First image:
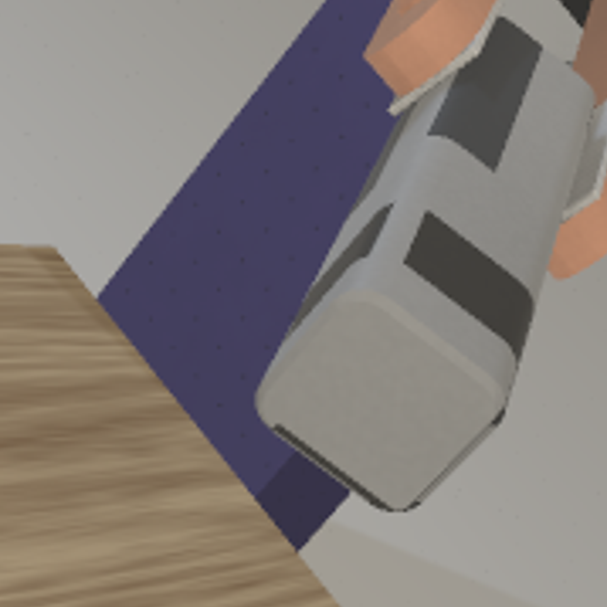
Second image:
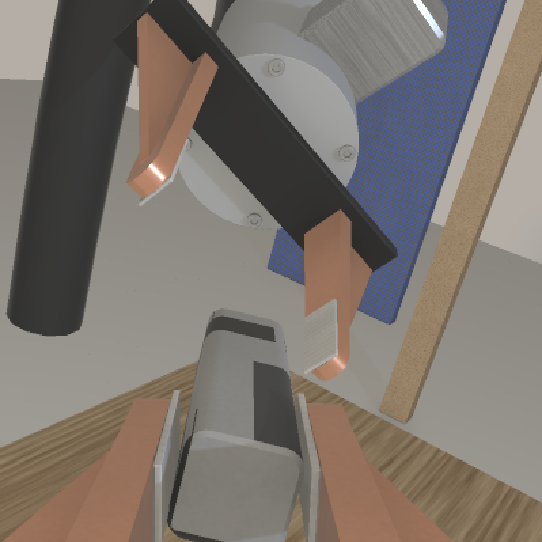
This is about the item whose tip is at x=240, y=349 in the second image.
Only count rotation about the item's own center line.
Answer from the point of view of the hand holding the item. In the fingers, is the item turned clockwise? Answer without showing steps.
yes

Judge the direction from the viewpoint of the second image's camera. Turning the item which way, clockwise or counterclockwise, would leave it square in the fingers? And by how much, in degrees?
counterclockwise, 12 degrees

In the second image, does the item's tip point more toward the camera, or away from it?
away

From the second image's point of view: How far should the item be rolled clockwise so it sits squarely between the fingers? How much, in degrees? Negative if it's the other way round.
-12
